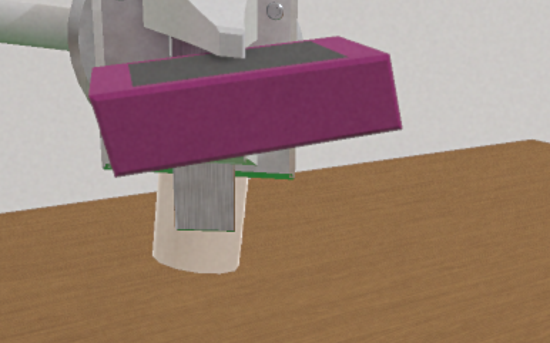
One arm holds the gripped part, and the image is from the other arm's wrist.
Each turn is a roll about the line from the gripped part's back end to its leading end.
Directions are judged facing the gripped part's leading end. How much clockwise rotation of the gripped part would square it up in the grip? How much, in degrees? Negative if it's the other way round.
13
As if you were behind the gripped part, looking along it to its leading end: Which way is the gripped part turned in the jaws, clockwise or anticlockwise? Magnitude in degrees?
13° clockwise
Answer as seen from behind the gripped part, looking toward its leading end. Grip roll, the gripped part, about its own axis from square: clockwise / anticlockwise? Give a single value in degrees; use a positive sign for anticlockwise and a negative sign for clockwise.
-13
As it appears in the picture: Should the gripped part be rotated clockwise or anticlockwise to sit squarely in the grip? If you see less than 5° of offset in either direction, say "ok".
Clockwise
